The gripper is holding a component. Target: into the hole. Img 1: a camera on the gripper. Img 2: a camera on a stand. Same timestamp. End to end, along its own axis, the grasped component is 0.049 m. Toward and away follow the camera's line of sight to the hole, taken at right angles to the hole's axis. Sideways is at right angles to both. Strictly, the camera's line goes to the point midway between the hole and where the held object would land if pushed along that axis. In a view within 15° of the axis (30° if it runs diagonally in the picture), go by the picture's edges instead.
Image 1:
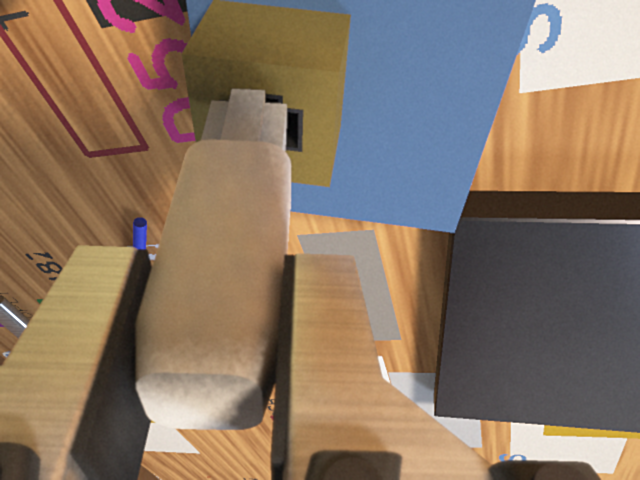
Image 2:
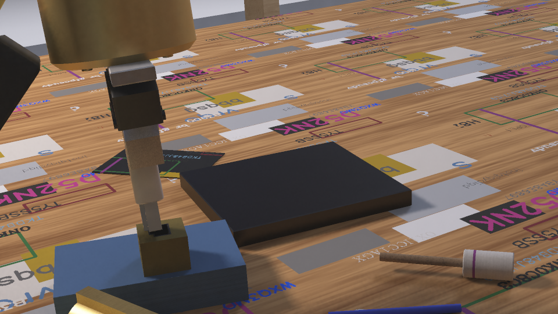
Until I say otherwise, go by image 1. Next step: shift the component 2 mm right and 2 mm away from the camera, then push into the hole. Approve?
No. Swing the component's rear end 6 deg left and 5 deg away from the camera, pivoting on its leading end. Then make that move, and guide it straight in.
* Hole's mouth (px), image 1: (262, 126)
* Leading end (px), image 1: (250, 119)
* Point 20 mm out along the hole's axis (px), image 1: (233, 211)
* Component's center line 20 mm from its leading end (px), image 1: (236, 203)
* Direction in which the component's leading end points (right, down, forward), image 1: [0.00, -0.72, 0.70]
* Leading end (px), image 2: (154, 227)
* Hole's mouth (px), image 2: (161, 230)
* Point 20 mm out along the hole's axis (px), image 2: (156, 193)
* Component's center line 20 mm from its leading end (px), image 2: (147, 189)
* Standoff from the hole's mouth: 2 mm
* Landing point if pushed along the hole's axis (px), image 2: (155, 232)
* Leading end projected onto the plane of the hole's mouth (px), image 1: (253, 110)

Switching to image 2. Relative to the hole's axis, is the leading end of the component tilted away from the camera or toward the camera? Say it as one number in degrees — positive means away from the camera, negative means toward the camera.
-7
